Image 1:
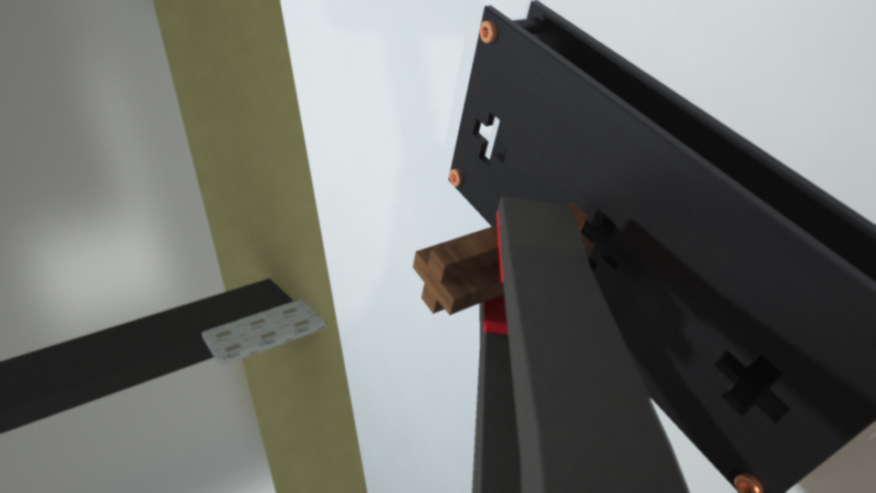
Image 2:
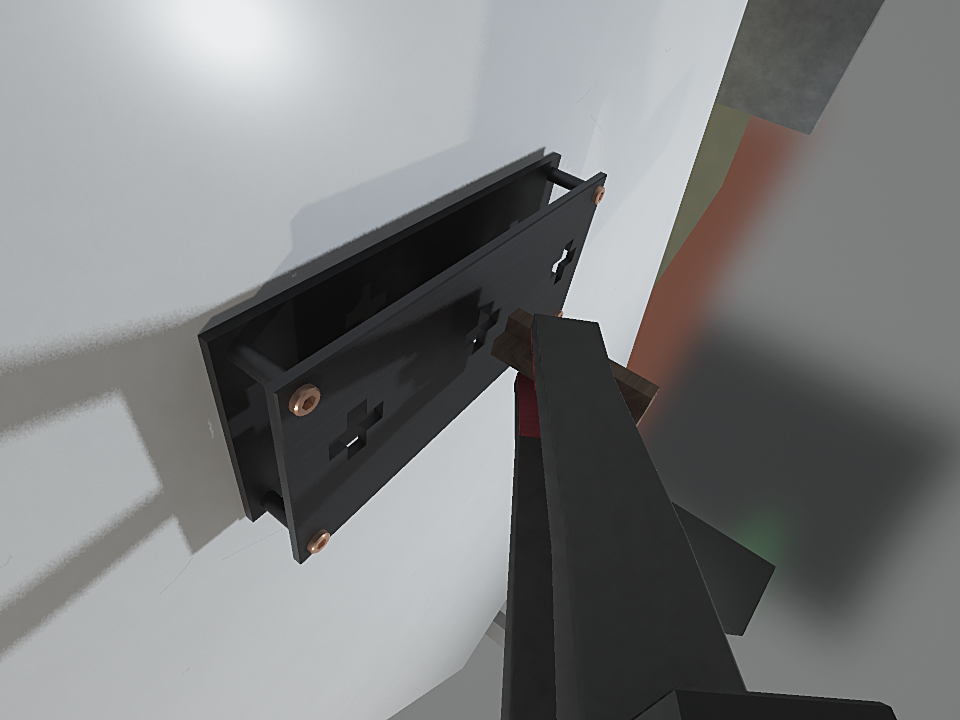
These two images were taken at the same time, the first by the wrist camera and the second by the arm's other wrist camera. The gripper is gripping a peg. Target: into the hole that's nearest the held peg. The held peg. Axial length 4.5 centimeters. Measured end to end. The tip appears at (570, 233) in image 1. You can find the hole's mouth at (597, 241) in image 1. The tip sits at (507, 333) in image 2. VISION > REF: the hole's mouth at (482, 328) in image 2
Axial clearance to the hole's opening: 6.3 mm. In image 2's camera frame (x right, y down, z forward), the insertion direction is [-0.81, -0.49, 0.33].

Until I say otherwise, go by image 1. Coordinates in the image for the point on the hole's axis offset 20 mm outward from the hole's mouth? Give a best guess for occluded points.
(543, 262)
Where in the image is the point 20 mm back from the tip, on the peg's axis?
(514, 253)
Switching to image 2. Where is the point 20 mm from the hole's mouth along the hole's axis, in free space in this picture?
(538, 361)
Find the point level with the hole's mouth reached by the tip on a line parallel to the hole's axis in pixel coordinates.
(490, 323)
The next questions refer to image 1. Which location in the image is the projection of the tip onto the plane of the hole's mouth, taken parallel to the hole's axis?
(586, 227)
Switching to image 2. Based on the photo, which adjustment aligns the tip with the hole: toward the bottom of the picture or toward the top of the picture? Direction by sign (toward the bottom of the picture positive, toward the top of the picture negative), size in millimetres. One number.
+3
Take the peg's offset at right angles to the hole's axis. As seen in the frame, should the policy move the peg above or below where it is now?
Below
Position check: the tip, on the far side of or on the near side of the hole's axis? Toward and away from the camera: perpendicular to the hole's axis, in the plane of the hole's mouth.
Far side
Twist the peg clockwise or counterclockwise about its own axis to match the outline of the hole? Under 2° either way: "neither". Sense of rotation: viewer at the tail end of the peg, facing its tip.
neither
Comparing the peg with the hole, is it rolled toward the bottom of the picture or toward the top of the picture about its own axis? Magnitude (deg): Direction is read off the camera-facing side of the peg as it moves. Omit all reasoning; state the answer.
0°
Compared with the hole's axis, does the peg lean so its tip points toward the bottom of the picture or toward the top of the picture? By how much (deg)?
0°
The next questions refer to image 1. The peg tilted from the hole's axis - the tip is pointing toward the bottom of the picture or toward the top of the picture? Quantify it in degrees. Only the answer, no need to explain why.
0°
